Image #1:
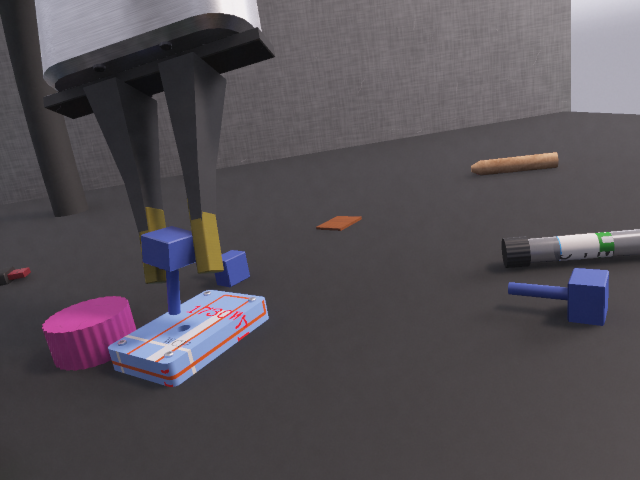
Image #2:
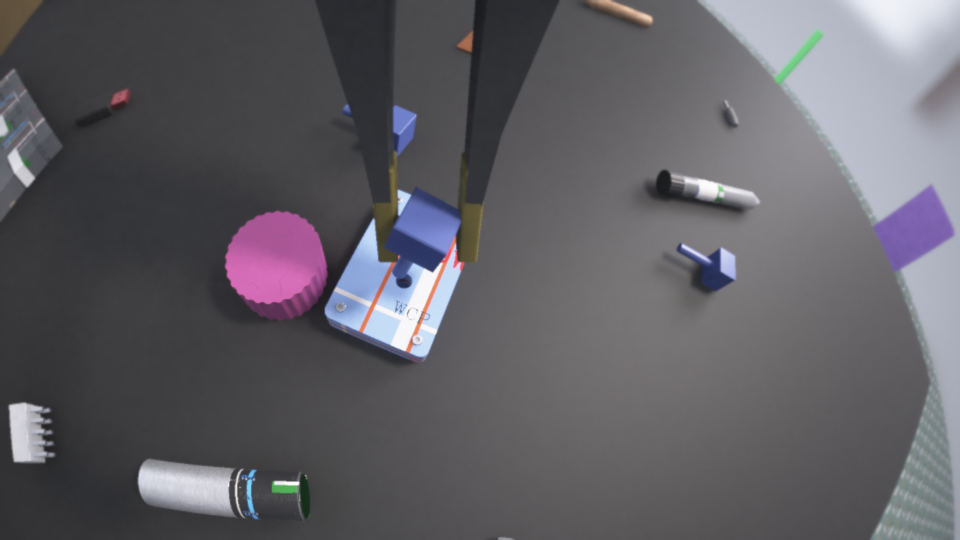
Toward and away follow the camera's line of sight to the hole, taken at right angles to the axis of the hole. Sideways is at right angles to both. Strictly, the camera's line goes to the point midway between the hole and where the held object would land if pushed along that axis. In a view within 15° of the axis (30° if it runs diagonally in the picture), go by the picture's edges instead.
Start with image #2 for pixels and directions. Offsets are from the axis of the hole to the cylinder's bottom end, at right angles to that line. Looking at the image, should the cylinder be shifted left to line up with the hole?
No
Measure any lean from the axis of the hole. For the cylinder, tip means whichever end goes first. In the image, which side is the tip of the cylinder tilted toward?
Left
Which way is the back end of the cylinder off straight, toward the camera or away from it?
Away from the camera, by 2°.
